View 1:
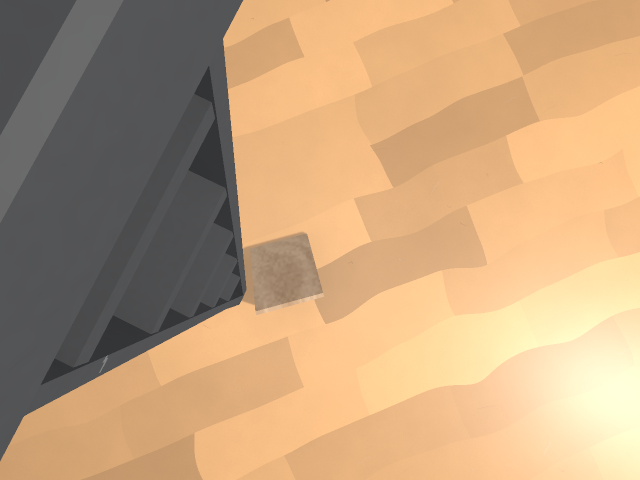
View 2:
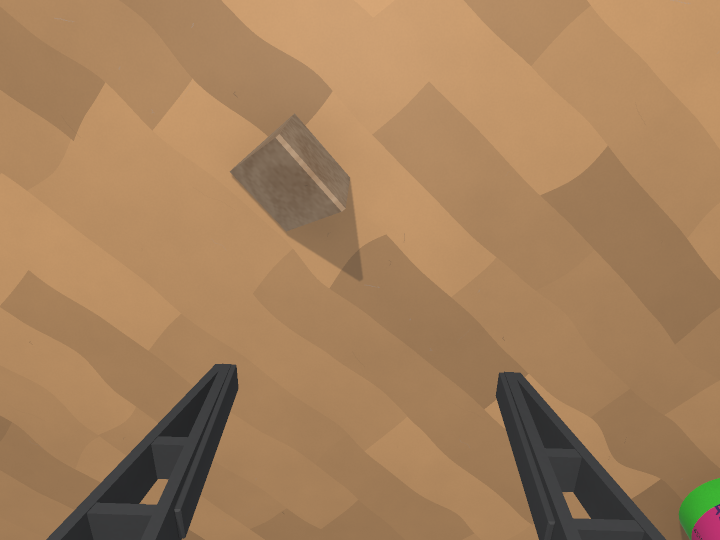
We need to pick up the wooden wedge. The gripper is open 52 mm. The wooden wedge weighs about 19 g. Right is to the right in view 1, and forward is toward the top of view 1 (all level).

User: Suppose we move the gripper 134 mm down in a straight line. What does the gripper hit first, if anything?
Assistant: The wooden wedge
